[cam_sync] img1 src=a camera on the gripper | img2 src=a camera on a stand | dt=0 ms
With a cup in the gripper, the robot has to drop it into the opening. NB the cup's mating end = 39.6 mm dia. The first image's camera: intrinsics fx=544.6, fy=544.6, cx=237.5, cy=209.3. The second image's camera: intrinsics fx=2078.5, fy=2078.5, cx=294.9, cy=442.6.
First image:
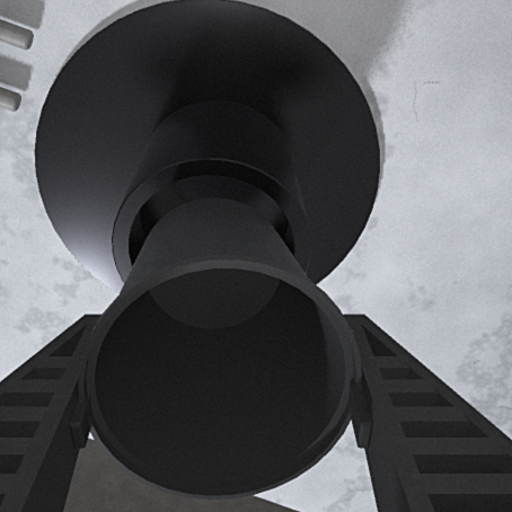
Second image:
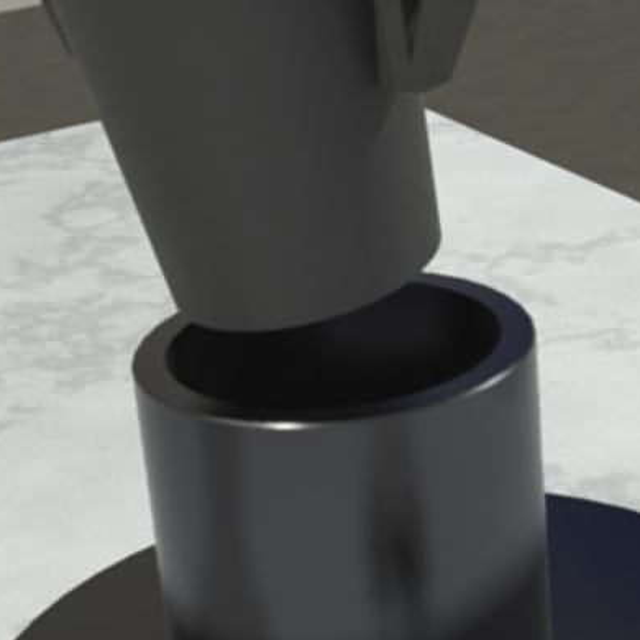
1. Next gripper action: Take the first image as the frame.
Tilt the cup's back end 4 degrees to the left and 9 degrees away from the viewer, pivoting on its leading end. Then guide it straight in.

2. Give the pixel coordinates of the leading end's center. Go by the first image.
[213, 266]

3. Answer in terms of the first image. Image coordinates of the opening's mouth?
[211, 251]

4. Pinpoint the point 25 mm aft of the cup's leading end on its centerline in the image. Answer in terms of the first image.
[216, 311]

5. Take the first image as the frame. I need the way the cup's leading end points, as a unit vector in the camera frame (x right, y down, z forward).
[-0.07, -0.32, 0.95]

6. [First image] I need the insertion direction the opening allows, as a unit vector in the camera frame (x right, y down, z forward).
[0.00, -0.45, 0.89]

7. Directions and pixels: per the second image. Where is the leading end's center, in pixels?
[306, 263]

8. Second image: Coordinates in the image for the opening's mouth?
[332, 340]

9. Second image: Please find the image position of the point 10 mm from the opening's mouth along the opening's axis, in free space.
[326, 276]

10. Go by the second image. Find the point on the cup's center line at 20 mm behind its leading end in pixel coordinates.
[272, 135]

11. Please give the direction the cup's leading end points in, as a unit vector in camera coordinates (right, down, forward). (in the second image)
[0.24, 0.85, 0.47]

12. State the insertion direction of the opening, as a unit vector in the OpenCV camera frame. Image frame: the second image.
[0.09, 0.90, 0.42]

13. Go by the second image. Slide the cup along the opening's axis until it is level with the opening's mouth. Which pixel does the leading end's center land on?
[314, 346]

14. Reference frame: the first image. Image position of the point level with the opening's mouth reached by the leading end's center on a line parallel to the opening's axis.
[215, 242]

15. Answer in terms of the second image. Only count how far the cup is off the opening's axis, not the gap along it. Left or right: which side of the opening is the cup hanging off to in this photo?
left

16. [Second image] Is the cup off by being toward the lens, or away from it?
Toward the lens, 2 mm.

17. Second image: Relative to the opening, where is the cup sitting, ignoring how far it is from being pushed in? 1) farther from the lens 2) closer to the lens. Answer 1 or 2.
2
